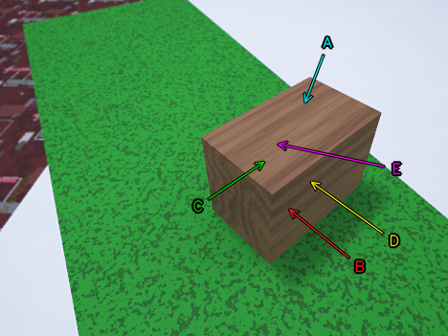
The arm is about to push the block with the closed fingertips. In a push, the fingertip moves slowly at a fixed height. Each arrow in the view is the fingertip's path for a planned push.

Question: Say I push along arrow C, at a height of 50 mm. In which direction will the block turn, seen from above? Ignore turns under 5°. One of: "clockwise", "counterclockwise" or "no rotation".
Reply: no rotation
